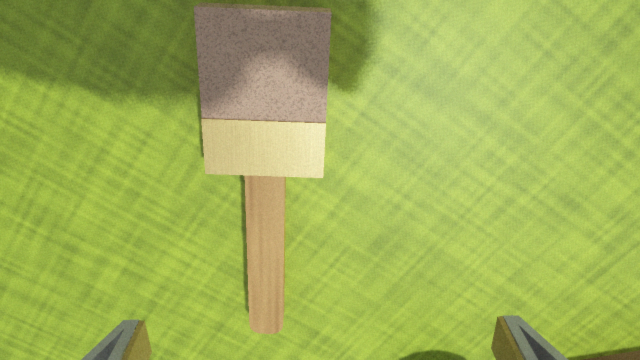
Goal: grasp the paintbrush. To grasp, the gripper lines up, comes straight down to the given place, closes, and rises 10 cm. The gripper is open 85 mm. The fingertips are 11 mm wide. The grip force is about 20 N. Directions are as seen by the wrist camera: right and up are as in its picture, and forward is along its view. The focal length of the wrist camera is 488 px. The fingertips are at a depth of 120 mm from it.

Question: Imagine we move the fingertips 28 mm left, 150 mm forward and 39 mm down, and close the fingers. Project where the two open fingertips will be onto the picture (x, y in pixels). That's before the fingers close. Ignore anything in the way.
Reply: (193, 319) and (347, 317)

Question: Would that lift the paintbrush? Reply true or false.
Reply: true
